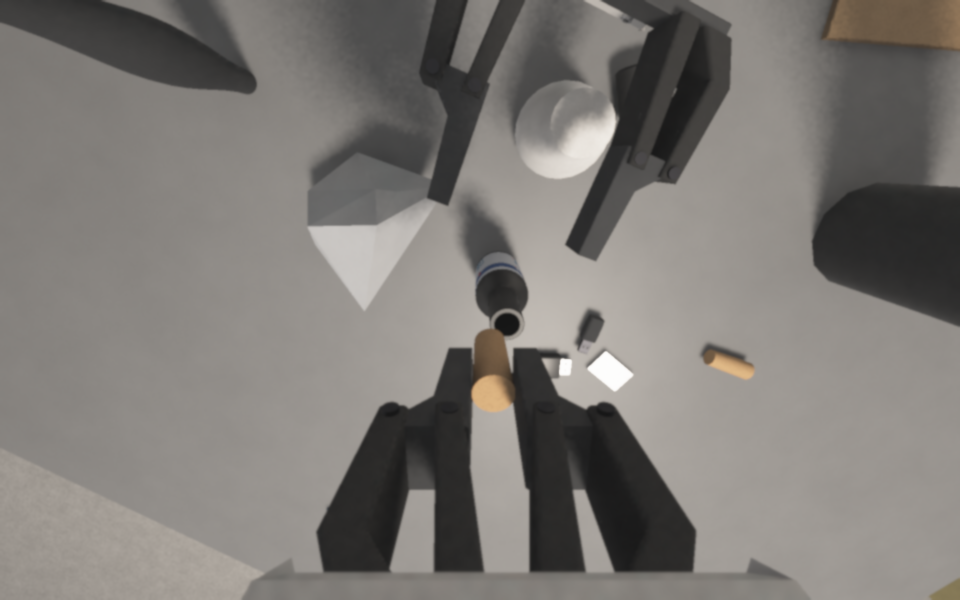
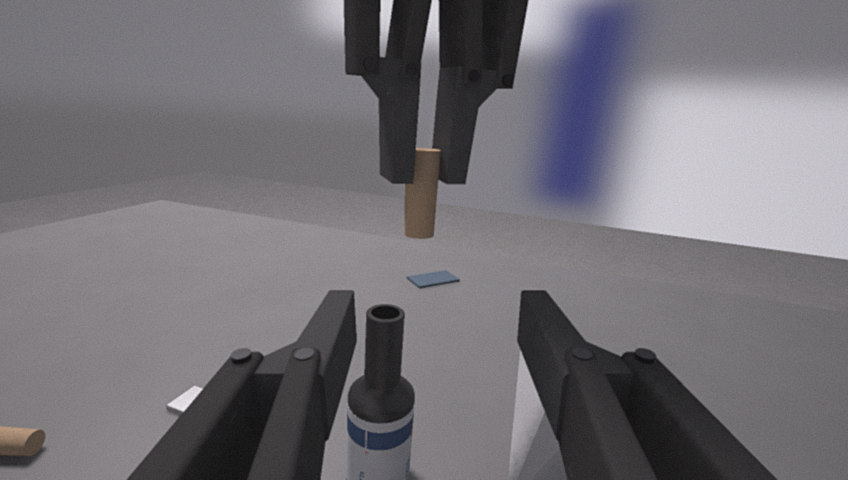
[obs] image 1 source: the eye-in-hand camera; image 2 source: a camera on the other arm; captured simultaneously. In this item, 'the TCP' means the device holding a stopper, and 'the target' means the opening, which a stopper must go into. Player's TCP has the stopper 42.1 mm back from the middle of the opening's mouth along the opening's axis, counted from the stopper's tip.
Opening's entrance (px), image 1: [507, 324]
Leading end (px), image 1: [489, 342]
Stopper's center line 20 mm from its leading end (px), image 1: [491, 367]
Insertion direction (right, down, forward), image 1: [0.00, -0.33, 0.94]
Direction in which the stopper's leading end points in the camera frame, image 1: [-0.01, -0.37, 0.93]
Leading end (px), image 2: [419, 234]
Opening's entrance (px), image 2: [385, 312]
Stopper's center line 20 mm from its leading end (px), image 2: [421, 189]
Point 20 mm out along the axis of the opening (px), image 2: [387, 274]
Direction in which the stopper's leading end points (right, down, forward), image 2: [-0.05, 0.96, 0.28]
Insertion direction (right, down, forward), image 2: [-0.07, 0.95, 0.31]
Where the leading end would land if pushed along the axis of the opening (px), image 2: [413, 319]
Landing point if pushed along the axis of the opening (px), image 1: [487, 307]
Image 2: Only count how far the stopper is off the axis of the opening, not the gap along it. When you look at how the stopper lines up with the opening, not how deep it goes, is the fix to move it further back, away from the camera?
Yes
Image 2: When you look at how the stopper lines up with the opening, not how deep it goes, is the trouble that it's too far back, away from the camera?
No
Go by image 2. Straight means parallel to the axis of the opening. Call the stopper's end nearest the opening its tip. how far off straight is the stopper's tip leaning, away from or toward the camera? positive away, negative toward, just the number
-2°
